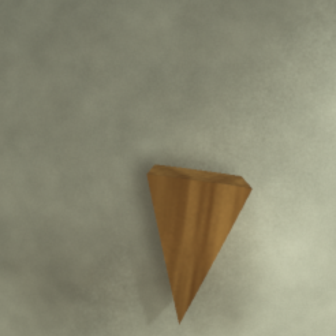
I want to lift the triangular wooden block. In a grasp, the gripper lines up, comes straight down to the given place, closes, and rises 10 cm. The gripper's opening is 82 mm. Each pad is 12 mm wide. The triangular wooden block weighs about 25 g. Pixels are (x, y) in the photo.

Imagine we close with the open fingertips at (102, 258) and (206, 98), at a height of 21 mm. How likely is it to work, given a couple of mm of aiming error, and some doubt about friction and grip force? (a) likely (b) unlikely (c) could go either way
c
